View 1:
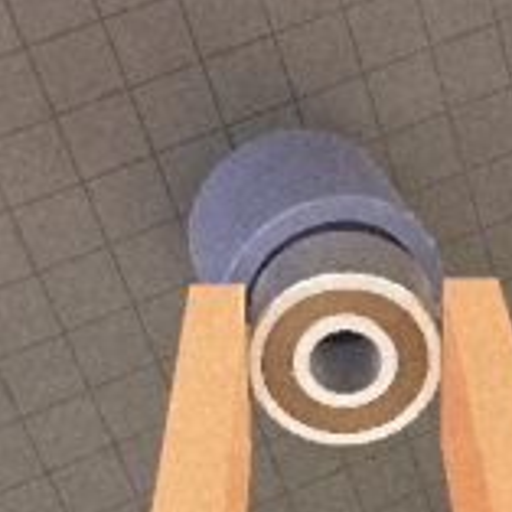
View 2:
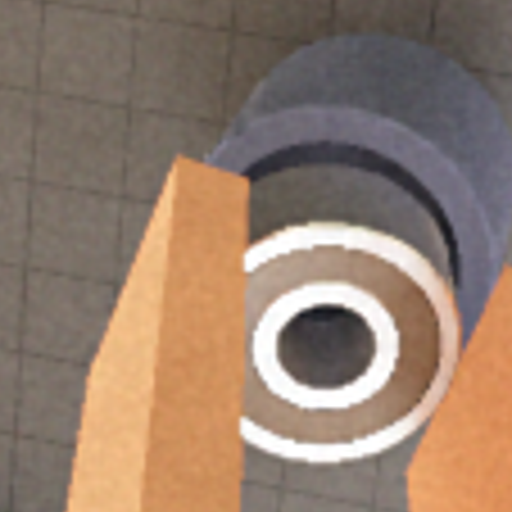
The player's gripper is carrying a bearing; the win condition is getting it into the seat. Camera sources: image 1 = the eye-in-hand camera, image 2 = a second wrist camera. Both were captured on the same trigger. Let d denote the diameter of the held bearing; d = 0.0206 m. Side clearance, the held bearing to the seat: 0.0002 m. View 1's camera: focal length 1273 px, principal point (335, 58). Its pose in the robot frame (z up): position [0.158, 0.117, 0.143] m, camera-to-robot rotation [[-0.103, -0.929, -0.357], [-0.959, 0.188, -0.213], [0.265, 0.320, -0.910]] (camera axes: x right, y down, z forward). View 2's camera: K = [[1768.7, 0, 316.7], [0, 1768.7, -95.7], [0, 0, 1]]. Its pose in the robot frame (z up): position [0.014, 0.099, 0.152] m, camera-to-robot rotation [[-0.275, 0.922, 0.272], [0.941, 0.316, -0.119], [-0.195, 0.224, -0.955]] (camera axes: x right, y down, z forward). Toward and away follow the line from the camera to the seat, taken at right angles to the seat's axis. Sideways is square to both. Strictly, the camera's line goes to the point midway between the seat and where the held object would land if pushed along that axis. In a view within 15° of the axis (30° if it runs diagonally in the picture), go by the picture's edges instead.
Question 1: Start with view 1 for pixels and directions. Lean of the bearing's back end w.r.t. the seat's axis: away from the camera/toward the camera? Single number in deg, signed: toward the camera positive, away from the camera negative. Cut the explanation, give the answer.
+6
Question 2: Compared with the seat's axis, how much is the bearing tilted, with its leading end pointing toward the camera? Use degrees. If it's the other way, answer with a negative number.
-6
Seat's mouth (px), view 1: (333, 304)
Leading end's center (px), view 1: (342, 314)
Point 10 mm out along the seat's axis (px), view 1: (358, 350)
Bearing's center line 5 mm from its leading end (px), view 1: (343, 338)
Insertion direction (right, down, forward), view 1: [-0.27, -0.32, 0.91]
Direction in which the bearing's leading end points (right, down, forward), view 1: [-0.03, -0.32, 0.95]
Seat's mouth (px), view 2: (332, 262)
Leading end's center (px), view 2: (322, 279)
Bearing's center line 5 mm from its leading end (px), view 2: (324, 312)
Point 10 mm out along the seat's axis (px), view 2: (308, 316)
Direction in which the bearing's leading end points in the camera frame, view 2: [-0.03, -0.32, 0.95]
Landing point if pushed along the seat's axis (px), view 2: (329, 264)
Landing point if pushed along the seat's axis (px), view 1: (335, 301)
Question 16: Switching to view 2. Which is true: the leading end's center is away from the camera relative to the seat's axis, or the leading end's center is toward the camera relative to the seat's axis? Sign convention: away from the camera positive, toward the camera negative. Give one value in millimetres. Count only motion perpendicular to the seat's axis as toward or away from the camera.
0
